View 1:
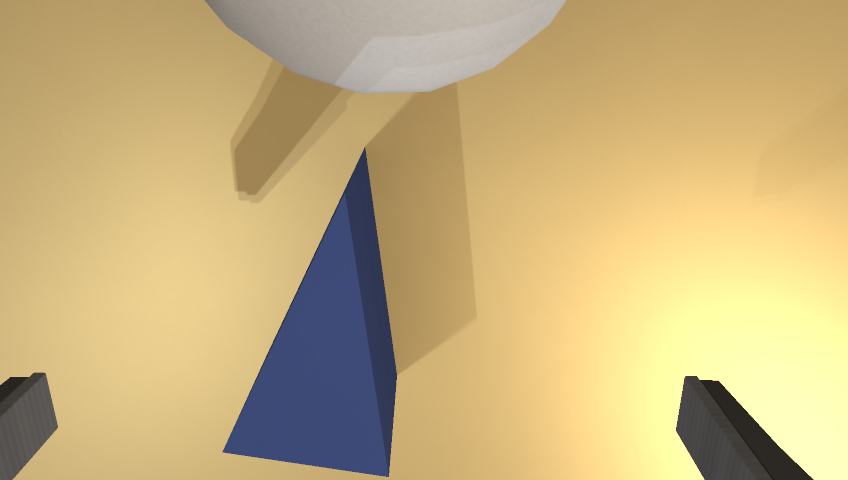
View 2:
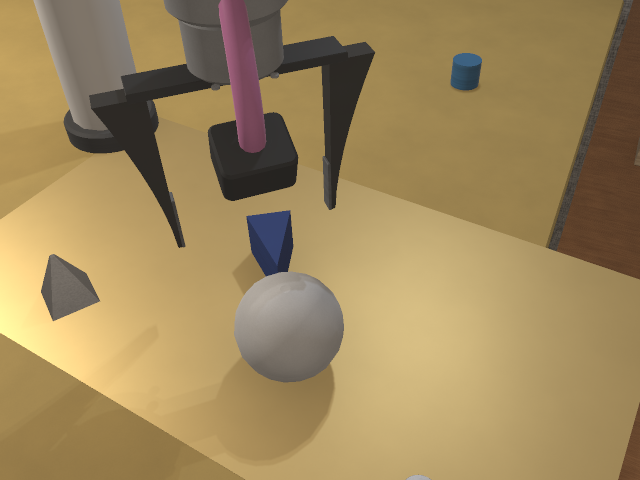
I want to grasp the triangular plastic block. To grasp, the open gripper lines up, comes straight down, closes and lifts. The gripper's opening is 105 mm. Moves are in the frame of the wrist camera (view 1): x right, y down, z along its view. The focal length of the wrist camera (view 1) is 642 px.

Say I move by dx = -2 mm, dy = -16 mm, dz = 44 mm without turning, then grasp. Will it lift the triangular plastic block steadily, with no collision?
Yes.
